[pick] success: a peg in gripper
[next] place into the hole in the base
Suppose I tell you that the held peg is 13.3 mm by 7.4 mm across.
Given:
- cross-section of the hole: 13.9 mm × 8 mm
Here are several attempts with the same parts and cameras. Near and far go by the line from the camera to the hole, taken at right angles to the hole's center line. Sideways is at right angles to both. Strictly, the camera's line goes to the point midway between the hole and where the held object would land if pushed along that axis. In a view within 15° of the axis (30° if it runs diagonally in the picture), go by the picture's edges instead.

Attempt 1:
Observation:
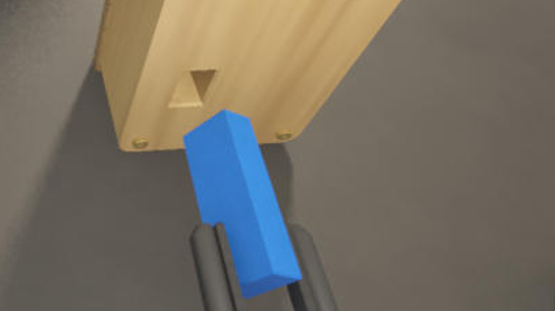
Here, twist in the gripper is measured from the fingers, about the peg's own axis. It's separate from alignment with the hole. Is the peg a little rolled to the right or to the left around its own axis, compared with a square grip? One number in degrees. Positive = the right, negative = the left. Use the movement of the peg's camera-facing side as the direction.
+27.6
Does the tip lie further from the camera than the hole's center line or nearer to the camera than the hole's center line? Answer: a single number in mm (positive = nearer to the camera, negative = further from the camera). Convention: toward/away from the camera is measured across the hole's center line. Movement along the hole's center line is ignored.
+0.7

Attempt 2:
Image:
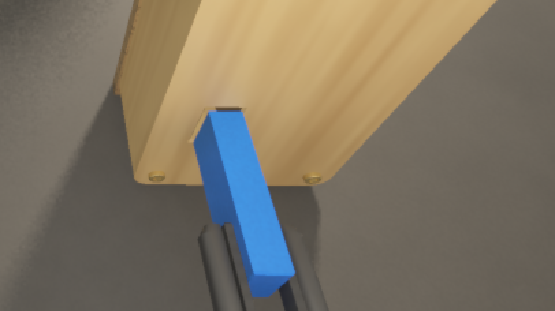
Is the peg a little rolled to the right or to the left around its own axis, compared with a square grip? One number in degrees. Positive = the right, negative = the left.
0.0
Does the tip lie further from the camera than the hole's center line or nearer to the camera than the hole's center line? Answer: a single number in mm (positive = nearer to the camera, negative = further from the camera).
0.0

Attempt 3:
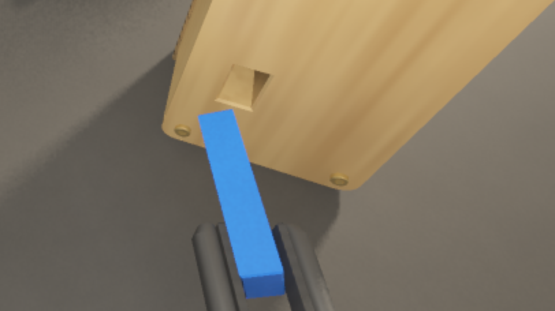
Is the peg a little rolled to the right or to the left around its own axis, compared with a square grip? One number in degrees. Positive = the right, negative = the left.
-21.9
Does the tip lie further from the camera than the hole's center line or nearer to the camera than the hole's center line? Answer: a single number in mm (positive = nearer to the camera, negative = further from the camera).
+1.5

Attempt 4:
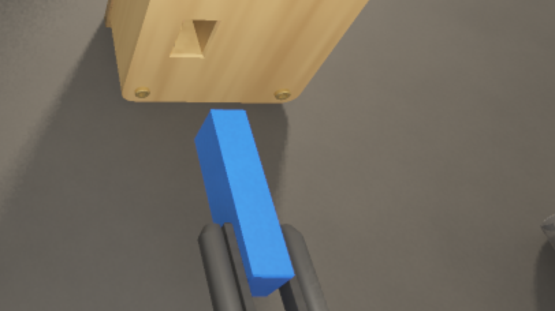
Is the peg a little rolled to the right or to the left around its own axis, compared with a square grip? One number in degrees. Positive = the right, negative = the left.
0.0

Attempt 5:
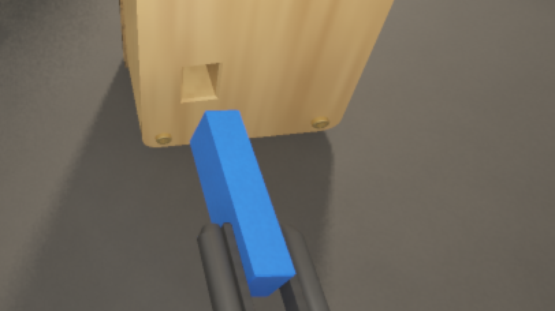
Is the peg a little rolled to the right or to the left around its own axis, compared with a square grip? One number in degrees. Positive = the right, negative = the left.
0.0
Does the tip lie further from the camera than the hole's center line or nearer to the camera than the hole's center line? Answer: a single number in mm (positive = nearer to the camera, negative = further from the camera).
-0.2

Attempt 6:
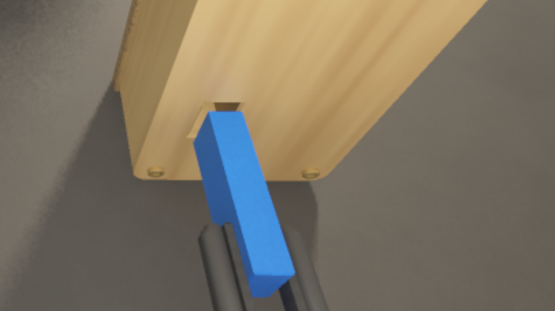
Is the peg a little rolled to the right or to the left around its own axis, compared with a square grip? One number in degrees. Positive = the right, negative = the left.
0.0
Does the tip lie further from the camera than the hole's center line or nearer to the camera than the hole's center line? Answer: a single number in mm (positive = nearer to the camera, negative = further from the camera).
-0.1

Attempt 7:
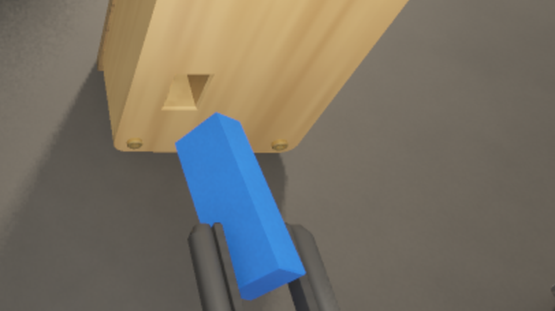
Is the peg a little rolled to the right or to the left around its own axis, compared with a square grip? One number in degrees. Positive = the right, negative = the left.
+30.8
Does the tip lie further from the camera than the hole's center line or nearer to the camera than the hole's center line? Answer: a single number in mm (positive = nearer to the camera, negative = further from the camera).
+1.2

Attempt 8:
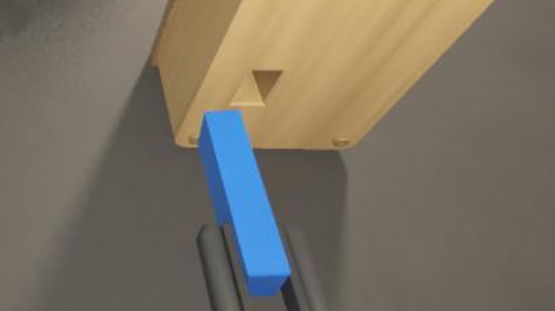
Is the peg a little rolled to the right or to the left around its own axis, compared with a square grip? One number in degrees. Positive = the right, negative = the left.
-8.4
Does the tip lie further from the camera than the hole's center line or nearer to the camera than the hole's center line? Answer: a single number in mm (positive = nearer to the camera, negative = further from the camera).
+8.7
